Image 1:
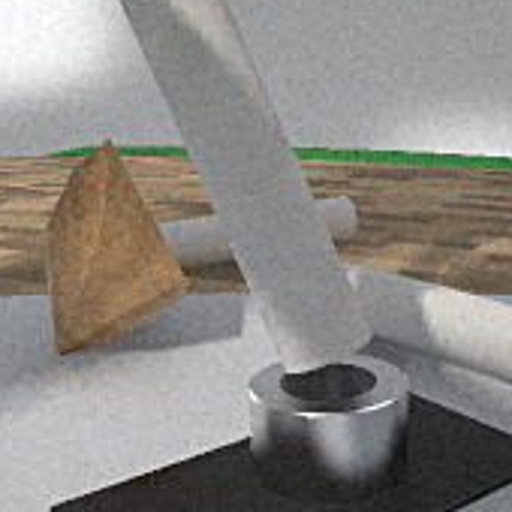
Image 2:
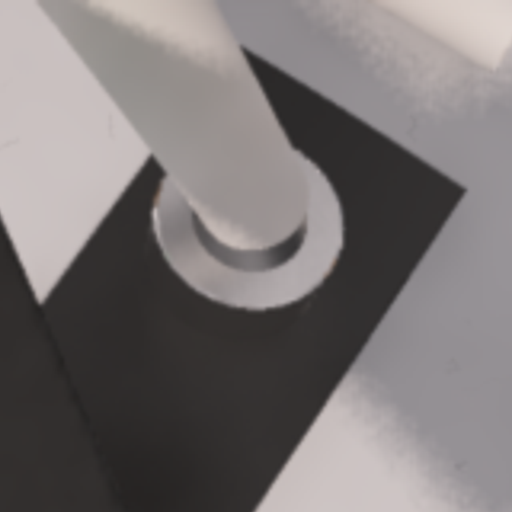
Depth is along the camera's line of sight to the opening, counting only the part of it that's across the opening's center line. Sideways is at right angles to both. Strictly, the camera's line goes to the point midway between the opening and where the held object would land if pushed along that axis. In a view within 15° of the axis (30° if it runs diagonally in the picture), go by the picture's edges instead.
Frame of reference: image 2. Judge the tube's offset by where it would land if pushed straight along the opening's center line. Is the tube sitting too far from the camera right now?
Yes

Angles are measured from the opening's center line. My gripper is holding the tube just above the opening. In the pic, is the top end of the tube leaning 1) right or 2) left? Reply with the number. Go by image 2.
2

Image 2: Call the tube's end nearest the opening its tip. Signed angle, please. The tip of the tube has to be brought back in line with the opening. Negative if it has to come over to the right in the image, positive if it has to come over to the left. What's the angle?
20°
